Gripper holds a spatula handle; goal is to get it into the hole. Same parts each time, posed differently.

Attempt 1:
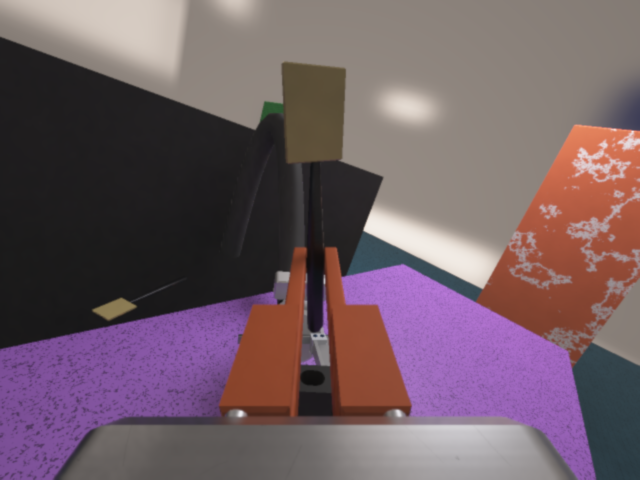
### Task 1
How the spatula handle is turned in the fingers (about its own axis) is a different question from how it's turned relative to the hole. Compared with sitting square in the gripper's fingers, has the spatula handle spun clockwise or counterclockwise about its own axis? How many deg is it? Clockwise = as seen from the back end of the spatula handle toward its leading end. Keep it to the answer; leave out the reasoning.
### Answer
28° counterclockwise

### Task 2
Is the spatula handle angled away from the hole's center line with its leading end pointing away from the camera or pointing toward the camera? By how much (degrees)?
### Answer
9° away
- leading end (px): (315, 330)
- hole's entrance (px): (312, 377)
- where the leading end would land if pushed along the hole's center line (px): (312, 363)

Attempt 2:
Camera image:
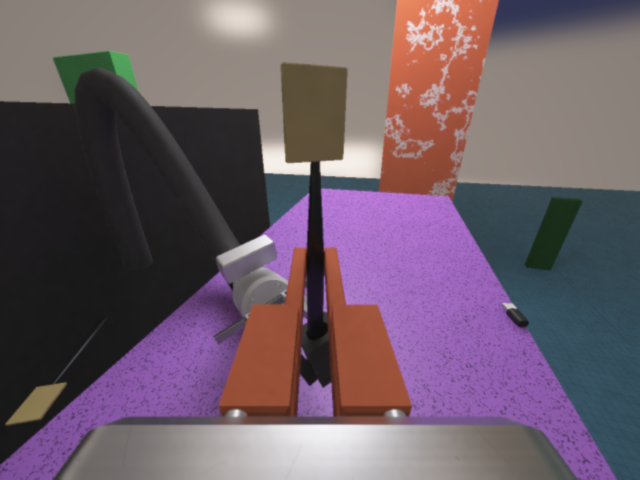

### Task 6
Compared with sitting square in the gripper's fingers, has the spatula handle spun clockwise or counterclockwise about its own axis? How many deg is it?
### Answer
22° counterclockwise

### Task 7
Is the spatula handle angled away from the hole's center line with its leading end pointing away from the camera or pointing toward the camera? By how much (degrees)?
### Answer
3° toward
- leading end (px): (315, 330)
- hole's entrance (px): (317, 330)
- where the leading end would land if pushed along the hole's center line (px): (315, 331)

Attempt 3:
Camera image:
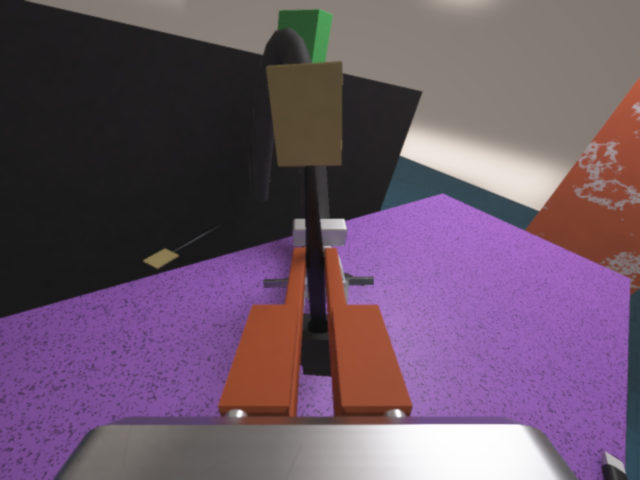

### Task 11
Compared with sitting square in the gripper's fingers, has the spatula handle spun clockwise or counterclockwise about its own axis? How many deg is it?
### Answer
6° clockwise

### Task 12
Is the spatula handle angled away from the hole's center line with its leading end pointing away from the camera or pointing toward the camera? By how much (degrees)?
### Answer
0°
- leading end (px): (318, 324)
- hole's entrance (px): (318, 326)
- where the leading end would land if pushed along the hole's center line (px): (318, 325)

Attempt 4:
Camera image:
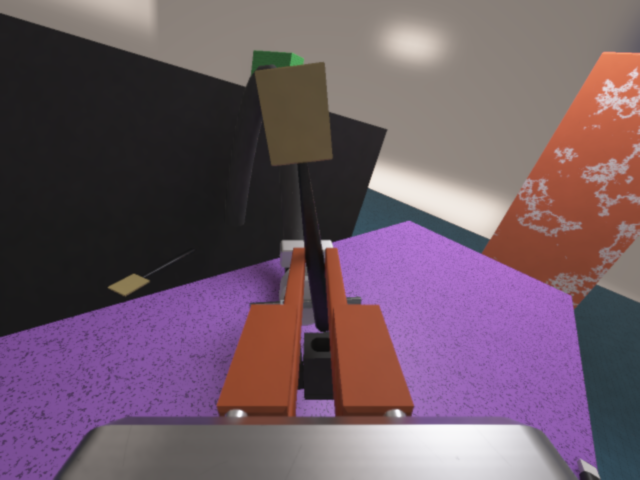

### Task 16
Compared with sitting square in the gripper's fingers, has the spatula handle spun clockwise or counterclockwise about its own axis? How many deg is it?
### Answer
0°

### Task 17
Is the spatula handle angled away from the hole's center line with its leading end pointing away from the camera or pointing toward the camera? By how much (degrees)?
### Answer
1° away
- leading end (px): (323, 329)
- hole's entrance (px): (322, 344)
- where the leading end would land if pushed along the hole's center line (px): (323, 340)
